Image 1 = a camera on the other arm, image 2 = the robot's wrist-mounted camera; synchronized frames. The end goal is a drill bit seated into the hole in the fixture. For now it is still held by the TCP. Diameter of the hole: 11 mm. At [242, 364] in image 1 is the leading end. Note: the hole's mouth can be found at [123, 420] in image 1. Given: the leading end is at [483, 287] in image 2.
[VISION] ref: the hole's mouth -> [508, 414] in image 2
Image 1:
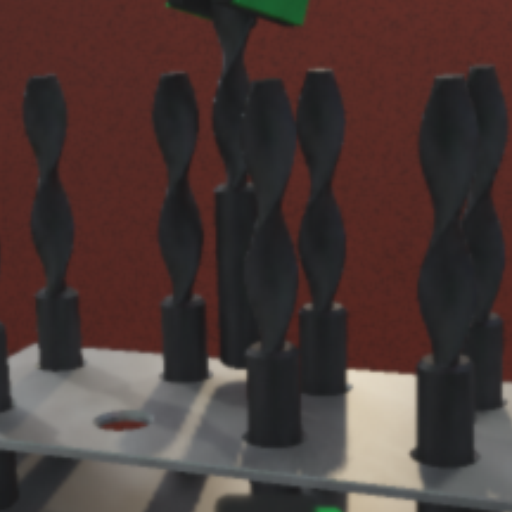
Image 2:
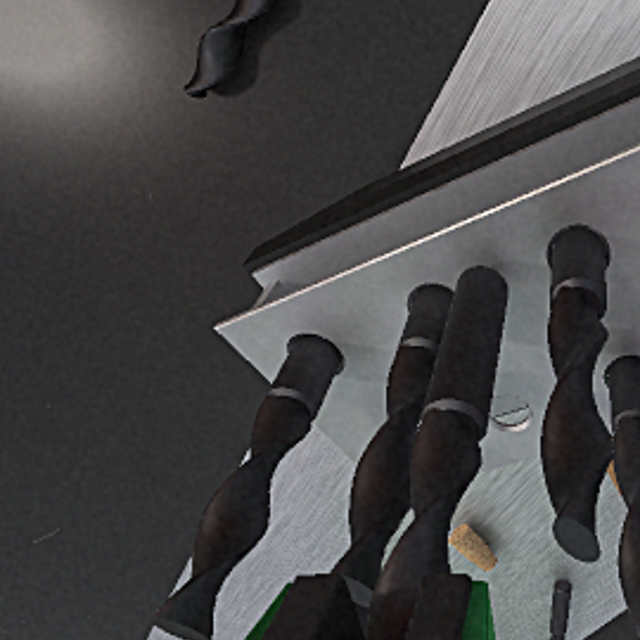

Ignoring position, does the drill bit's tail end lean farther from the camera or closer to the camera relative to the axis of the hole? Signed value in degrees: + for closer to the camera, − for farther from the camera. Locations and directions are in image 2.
0.1

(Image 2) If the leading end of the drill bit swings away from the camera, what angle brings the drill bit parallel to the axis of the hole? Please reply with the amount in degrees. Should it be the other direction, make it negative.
-0.1

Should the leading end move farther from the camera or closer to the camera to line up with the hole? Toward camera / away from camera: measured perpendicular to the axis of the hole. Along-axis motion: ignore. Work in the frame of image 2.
farther

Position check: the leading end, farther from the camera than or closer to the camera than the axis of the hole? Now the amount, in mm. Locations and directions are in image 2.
closer, 36.8 mm

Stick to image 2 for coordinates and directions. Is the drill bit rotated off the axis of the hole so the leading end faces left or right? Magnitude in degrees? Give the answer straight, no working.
right, 0.2 degrees

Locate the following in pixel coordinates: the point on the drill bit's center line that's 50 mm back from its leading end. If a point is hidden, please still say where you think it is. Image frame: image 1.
[236, 146]

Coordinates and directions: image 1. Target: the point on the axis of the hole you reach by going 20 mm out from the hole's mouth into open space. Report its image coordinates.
[118, 327]

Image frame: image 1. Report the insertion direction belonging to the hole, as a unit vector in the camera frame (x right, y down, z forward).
[0.04, 0.97, 0.23]

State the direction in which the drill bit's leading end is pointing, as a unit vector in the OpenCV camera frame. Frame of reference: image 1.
[0.04, 0.97, 0.22]

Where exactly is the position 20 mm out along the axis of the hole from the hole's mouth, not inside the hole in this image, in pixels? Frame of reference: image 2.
[501, 472]

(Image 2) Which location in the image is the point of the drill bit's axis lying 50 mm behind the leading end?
[444, 469]

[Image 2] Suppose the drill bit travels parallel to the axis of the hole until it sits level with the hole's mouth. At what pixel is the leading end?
[485, 279]

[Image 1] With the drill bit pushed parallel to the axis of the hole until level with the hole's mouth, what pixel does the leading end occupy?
[243, 376]
